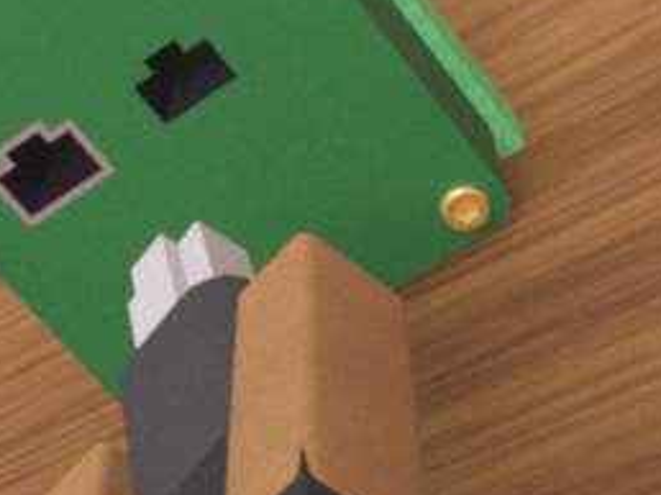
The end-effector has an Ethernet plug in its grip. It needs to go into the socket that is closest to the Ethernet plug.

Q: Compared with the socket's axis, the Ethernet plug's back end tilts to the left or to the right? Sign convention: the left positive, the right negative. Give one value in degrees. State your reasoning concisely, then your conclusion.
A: Tip at (187, 276)
20 mm back along its center line: (214, 385)
If it were straight, that would be at (172, 397)
The difference has a component of 40.2 px to the right
At about 10.78 px/mm, that's 40.2 / 10.78 = 3.7 mm
Its back end leans asin(3.7 / 20) = 11° that way, so its tip points to the left
Answer: -11
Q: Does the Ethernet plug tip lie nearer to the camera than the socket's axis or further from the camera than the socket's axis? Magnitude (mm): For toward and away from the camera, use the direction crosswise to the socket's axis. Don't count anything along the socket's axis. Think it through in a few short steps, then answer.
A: Tip at (187, 276), socket at (185, 81)
Gap along the axis ≈ 39.0 mm
Pushed straight in, it lands at (207, 107)
Its miss has a component of 22.7 px further from the camera
Scale that way ≈ 6.96 px/mm
Offset = 22.7 / 6.96 = 3.3 mm
Answer: Further, 3.3 mm
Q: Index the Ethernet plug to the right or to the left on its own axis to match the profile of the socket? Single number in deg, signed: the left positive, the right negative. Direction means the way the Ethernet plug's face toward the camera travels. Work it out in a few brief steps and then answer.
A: Across its tip, its midline runs from (153, 317) to (221, 234)
Matched to the socket, that would run from (144, 310) to (230, 242)
So it's rolled about 14° to the left
Answer: -14
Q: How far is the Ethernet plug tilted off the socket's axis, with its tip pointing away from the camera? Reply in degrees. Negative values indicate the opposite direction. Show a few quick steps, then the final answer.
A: Tip at (187, 276)
20 mm back along its center line: (214, 385)
If it were straight, that would be at (172, 397)
The difference has a component of 13.7 px nearer to the camera
At about 8.98 px/mm, that's 13.7 / 8.98 = 1.5 mm
Its back end leans asin(1.5 / 20) = 4° that way, so its tip points further from the camera
Answer: 4
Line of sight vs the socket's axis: 26°
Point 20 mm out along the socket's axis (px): (173, 157)
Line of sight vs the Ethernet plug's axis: 31°
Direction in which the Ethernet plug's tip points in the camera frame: [-0.23, -0.29, 0.93]
